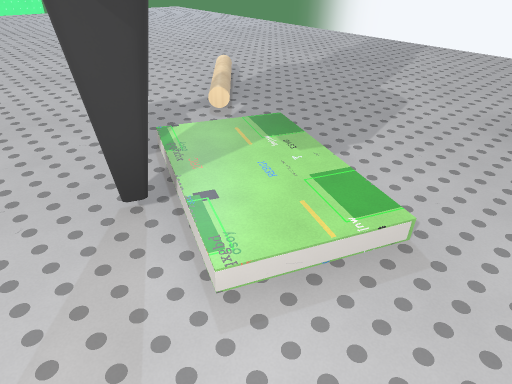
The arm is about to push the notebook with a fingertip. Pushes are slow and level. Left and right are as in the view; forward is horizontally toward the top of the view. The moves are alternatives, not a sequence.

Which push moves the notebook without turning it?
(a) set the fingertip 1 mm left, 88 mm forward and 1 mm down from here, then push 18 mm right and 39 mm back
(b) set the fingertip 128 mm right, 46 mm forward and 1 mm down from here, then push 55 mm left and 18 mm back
(b)

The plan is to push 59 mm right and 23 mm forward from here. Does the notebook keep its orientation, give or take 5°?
Yes.

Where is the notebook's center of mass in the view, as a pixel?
(259, 172)
